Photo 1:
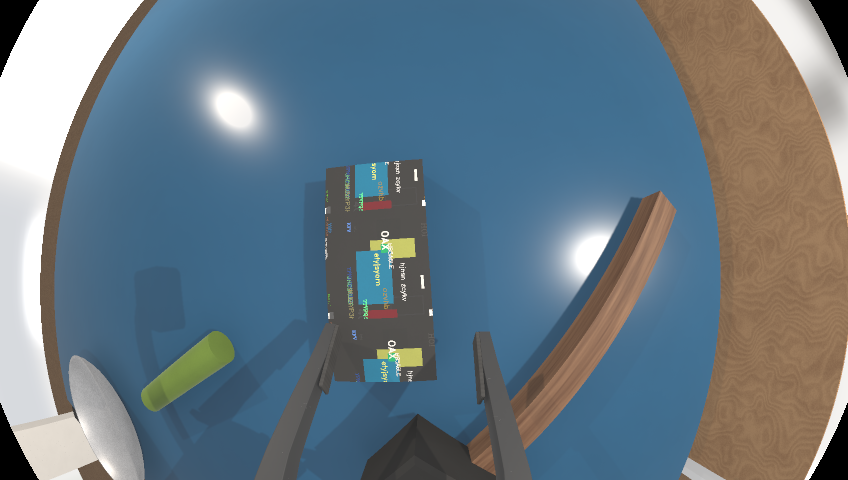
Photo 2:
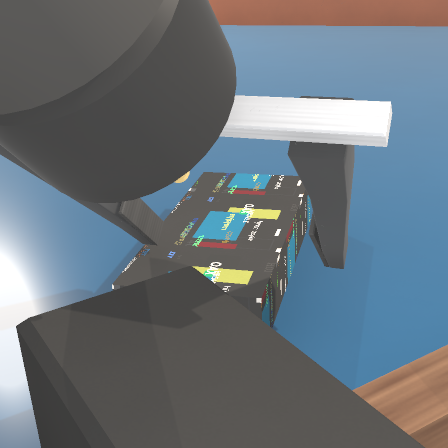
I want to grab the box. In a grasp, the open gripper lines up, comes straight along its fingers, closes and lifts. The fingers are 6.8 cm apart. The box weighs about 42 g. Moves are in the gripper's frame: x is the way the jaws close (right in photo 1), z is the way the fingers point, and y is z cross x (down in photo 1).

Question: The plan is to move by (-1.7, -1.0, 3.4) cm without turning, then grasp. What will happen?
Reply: It's held firmly, and lifts cleanly.

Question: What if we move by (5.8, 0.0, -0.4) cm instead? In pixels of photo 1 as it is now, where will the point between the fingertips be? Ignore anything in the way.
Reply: (519, 342)

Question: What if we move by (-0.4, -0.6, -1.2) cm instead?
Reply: (395, 348)

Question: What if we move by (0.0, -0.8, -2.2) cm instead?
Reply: (401, 366)
